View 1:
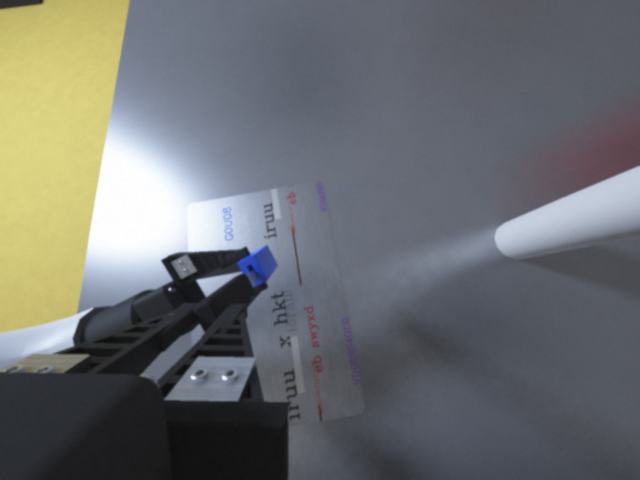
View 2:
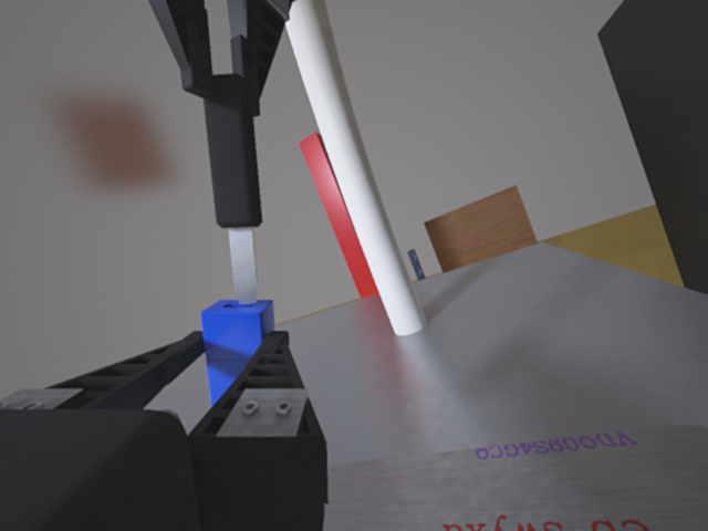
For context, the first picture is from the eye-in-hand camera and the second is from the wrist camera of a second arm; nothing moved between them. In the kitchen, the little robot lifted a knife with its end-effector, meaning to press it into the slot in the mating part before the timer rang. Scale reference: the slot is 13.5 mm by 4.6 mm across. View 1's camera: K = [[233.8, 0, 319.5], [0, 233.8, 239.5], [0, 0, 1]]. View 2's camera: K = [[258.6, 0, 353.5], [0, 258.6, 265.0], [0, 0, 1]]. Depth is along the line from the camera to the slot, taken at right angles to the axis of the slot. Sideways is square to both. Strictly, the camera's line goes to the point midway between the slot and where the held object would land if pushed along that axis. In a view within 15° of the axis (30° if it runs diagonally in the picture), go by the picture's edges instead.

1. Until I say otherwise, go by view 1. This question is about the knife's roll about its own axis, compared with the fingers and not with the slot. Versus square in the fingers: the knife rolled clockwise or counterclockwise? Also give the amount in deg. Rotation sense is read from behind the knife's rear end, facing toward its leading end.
Counterclockwise, 27 deg
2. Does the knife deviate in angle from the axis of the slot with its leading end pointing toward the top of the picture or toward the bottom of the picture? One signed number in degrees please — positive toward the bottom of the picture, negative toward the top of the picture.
5
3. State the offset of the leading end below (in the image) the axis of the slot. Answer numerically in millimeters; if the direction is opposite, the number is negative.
3
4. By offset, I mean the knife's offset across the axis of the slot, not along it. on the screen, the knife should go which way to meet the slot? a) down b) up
b
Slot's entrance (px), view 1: (252, 272)
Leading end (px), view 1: (255, 275)
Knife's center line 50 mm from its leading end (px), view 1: (238, 291)
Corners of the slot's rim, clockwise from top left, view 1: (246, 266), (251, 264), (258, 277), (254, 279)
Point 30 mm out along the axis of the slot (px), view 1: (240, 283)
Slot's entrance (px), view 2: (239, 305)
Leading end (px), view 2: (247, 303)
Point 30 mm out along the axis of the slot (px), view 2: (233, 238)
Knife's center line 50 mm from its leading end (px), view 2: (236, 190)
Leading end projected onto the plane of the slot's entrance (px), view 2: (247, 304)
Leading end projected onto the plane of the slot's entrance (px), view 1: (255, 274)
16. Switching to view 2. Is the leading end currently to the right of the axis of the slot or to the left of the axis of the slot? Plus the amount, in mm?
Right, 4 mm
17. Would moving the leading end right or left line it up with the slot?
Left
